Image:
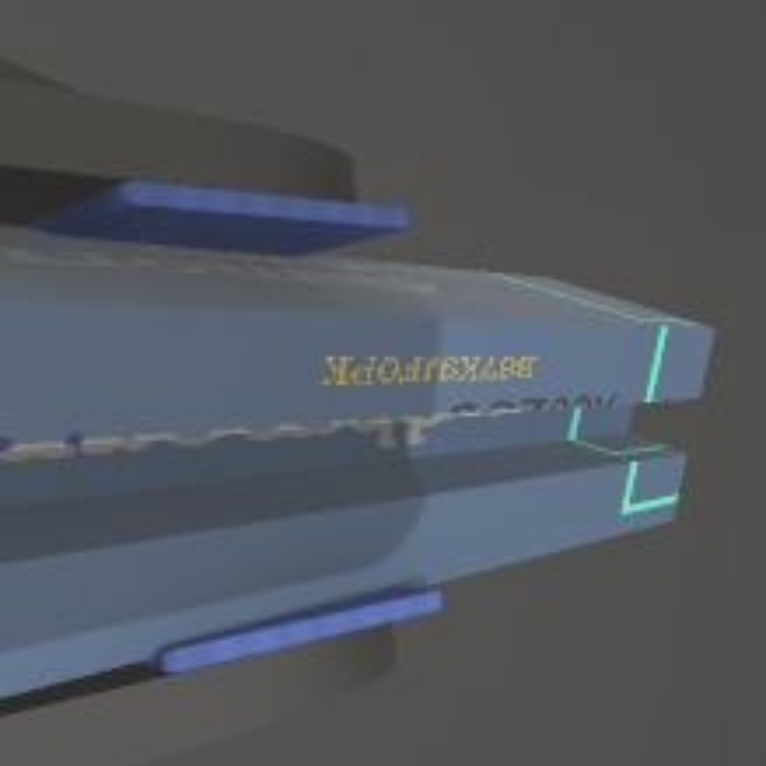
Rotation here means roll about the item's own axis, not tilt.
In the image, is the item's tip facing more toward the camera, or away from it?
away
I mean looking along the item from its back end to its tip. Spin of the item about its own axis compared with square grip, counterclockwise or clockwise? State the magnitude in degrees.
clockwise, 19°
